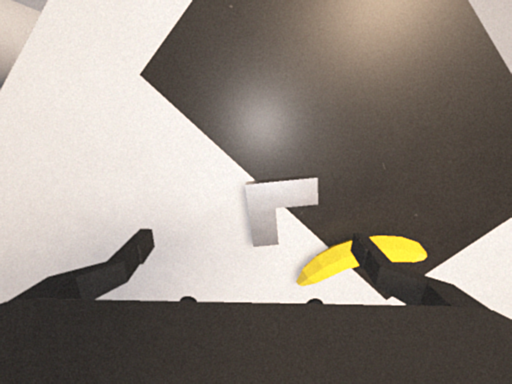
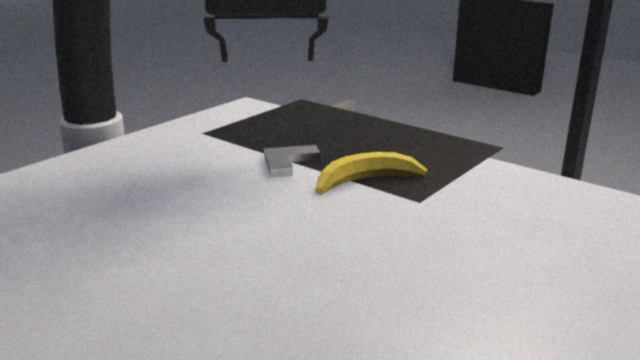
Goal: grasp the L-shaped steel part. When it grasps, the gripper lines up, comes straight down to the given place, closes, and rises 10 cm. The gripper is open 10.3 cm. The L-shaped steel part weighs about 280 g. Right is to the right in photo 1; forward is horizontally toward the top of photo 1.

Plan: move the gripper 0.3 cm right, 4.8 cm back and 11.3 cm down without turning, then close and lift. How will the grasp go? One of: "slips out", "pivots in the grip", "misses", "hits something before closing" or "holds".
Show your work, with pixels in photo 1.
Open fingertips: (206, 219) and (307, 221)
Their height above the table: 1.4 cm
Way in: clear.
Between the pads: nothing. They close 0.3 cm short of it.
Answer: misses

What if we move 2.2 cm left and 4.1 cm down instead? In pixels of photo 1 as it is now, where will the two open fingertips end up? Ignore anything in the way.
(144, 205) and (296, 208)

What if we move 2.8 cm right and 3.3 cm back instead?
(212, 287) and (392, 290)
